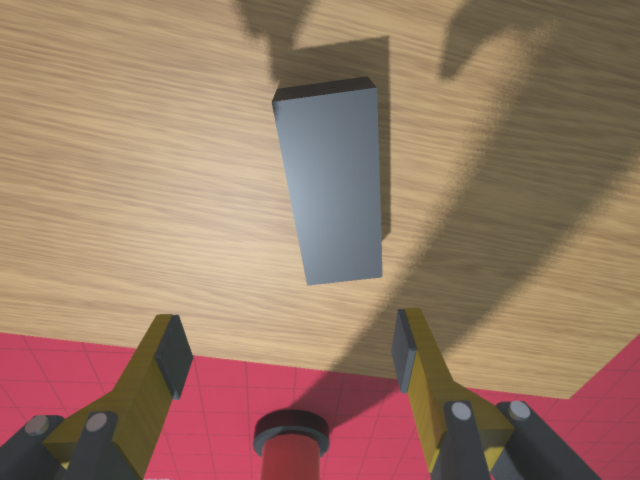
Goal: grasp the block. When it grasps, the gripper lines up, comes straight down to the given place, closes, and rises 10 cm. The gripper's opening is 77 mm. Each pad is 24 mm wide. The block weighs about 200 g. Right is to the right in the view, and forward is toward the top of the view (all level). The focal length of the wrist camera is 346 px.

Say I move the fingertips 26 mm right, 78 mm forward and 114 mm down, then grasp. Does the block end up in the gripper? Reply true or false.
false
